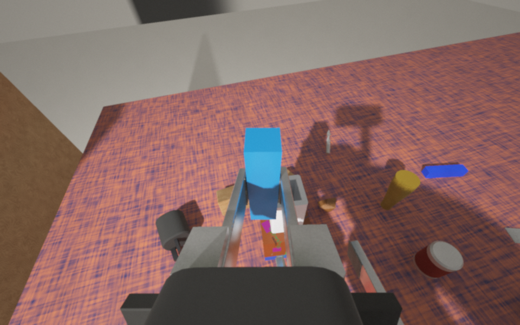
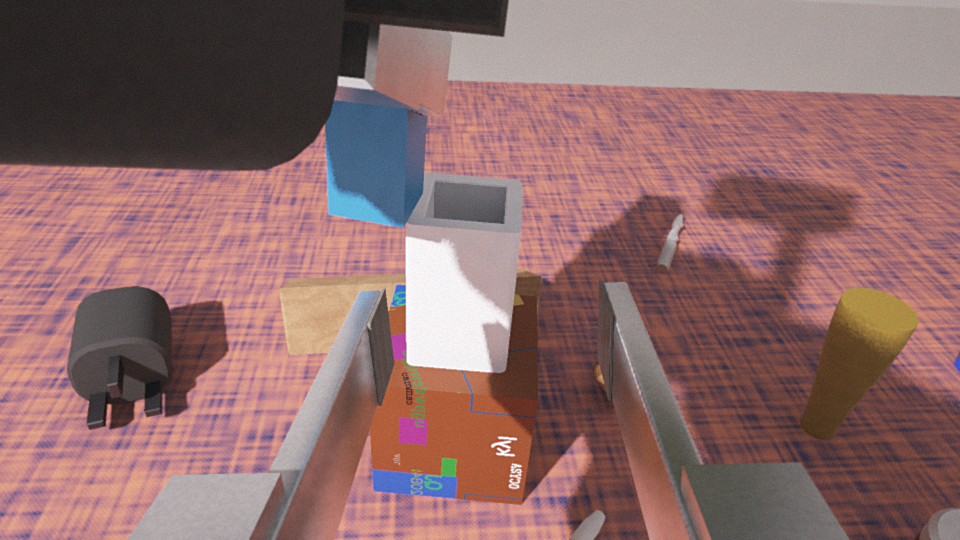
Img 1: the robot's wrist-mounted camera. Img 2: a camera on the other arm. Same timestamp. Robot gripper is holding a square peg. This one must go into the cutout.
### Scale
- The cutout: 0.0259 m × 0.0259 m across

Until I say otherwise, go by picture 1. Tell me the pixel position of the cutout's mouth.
(286, 190)
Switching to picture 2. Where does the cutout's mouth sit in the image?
(467, 200)
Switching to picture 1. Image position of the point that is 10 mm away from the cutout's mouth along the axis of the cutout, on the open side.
(286, 185)
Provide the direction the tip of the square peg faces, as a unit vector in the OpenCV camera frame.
[0.02, 0.67, 0.74]
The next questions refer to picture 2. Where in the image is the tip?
(377, 203)
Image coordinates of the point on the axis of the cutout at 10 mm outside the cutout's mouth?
(469, 174)
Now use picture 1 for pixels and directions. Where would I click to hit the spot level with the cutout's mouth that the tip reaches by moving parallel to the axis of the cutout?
(263, 212)
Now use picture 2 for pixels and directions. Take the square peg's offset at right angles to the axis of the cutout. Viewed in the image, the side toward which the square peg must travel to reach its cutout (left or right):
Right
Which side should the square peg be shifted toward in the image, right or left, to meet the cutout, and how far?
Right, 29 mm
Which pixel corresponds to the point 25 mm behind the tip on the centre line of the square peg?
(378, 126)
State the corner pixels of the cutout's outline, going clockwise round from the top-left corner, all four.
(434, 180), (506, 186), (504, 223), (424, 216)
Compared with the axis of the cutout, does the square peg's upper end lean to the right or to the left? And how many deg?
right, 2 degrees
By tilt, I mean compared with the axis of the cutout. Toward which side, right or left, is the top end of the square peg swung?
right
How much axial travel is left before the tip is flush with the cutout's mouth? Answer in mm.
8 mm
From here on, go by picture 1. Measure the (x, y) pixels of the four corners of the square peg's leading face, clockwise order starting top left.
(251, 197), (275, 197), (276, 219), (250, 219)
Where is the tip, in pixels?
(263, 208)
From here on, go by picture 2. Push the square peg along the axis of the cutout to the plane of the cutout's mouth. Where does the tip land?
(378, 226)
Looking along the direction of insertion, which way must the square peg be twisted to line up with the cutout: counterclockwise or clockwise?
counterclockwise
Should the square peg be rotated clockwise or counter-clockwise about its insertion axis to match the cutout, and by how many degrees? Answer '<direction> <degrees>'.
counter-clockwise 7
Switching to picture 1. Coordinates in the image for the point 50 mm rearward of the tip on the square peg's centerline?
(263, 174)
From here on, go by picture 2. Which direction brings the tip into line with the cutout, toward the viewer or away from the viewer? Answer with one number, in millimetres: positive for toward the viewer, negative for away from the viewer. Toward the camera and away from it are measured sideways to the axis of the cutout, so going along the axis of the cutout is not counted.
-18
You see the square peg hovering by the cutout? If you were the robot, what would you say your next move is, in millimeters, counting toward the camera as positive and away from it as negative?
-18 mm
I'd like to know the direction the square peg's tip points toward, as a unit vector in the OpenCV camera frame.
[-0.10, 0.82, 0.56]
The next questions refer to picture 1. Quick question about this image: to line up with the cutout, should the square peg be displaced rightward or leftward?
It should be displaced rightward.
